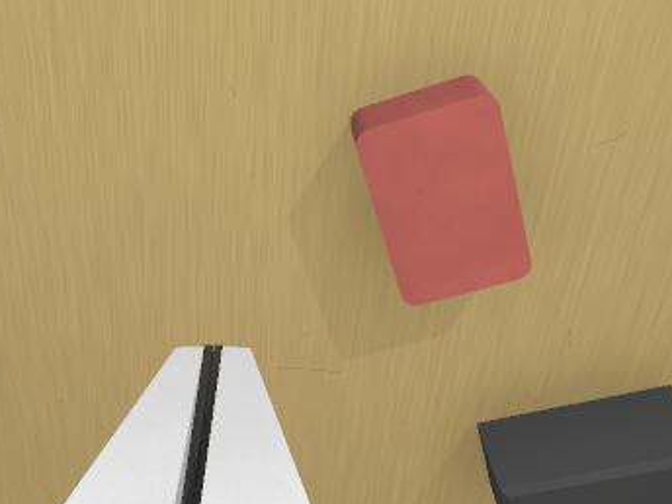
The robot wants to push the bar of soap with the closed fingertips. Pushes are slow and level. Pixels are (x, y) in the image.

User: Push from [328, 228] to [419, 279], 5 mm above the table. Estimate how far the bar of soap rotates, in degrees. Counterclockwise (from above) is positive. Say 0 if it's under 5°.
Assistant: 21
